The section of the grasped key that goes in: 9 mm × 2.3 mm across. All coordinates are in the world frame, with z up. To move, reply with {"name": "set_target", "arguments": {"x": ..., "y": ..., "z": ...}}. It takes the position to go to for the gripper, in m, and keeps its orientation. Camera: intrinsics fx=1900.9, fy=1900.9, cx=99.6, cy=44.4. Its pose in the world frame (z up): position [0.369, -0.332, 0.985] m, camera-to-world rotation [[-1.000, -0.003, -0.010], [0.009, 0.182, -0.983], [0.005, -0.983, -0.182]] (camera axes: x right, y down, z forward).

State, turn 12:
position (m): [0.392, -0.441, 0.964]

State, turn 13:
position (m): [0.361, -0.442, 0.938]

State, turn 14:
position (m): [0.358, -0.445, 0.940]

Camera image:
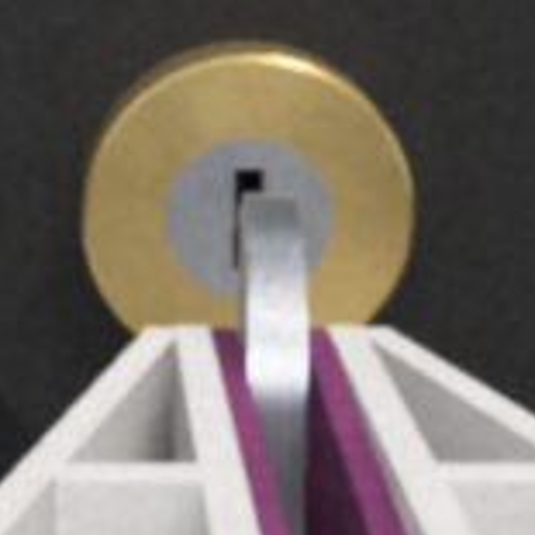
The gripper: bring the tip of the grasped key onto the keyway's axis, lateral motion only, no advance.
{"name": "set_target", "arguments": {"x": 0.357, "y": -0.445, "z": 0.939}}
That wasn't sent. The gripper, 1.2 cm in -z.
{"name": "set_target", "arguments": {"x": 0.358, "y": -0.445, "z": 0.928}}
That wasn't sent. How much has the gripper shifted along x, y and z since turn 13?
[-0.003, -0.003, 0.002]
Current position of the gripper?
[0.358, -0.445, 0.940]
